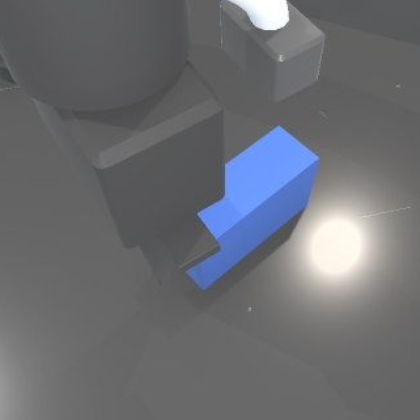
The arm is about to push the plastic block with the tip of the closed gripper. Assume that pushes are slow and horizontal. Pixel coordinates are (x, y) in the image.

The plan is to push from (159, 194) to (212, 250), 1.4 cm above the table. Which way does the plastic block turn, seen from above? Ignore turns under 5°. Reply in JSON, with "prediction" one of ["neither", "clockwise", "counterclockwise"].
{"prediction": "counterclockwise"}
